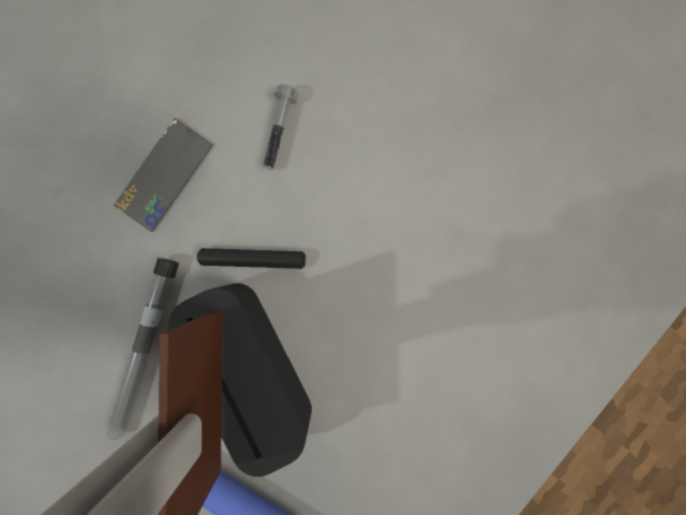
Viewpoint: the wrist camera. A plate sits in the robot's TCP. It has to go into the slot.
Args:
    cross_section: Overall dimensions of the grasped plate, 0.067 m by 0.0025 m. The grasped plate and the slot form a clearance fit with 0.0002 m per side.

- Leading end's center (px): (219, 390)
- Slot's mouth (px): (224, 388)
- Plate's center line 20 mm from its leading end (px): (200, 410)
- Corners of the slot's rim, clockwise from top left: (186, 319), (191, 316), (262, 456), (256, 459)
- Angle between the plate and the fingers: 2°
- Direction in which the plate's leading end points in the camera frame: [-0.04, 0.02, 1.00]
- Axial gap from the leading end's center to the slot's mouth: 3 mm
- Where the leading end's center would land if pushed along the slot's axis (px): (221, 387)
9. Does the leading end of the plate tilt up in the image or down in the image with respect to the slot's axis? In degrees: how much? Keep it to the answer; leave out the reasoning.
Down, 1°
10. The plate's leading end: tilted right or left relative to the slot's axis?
Left
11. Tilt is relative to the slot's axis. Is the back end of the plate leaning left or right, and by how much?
Right, 2°
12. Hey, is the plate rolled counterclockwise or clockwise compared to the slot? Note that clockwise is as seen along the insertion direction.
Clockwise
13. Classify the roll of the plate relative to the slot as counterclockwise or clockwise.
Clockwise
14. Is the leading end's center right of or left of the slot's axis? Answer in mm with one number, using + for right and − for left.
-1
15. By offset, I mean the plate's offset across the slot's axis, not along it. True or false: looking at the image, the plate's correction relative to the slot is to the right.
True
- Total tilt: 2°
